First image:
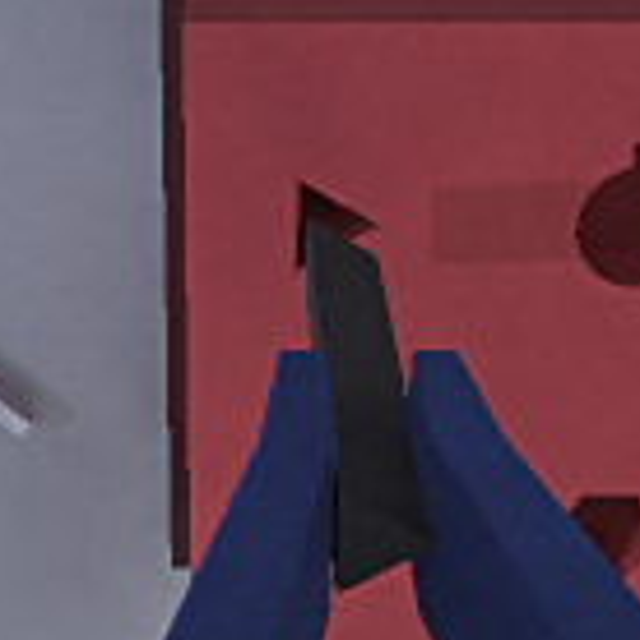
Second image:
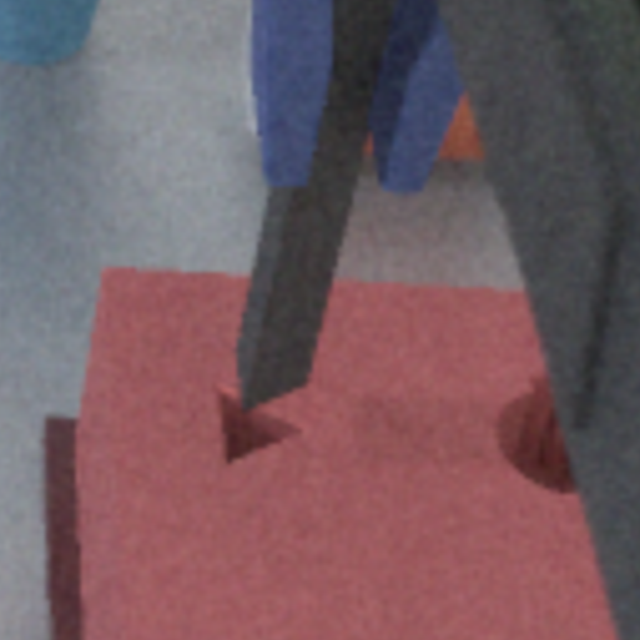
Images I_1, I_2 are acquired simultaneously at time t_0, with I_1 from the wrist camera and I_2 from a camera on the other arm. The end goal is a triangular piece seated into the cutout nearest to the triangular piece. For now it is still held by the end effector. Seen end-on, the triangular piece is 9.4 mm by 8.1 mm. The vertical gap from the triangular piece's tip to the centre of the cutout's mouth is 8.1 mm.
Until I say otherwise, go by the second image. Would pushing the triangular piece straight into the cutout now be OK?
Yes. It's lined up and straight, so guide it straight in.
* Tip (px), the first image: (330, 256)
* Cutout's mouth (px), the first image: (325, 227)
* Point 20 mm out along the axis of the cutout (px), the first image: (334, 291)
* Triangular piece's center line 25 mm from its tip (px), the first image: (342, 345)
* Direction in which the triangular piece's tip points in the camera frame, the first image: [0.00, -0.47, 0.88]
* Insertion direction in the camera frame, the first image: [0.00, -0.47, 0.88]
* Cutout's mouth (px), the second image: (250, 424)
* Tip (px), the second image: (261, 383)
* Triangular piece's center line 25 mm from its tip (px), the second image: (295, 233)
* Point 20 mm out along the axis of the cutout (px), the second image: (275, 310)
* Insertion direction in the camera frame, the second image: [-0.06, 0.79, 0.61]
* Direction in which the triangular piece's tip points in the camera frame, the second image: [-0.07, 0.79, 0.61]
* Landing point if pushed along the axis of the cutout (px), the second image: (251, 428)
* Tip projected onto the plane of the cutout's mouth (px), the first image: (326, 231)
